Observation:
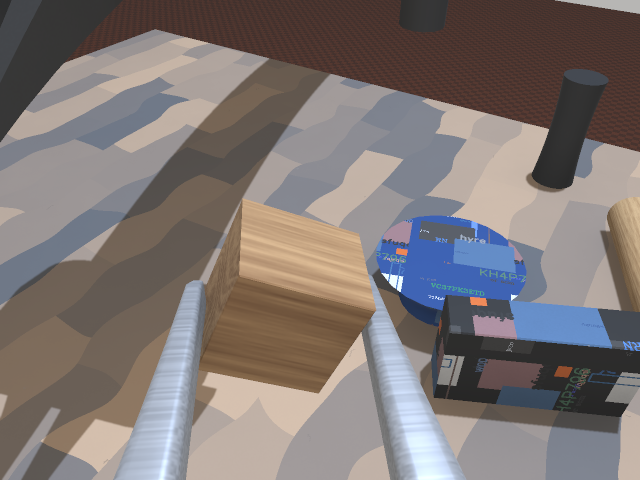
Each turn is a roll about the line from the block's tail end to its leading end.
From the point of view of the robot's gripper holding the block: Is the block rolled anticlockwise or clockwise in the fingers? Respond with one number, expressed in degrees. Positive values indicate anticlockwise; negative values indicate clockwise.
-23
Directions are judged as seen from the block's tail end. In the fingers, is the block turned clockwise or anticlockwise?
clockwise
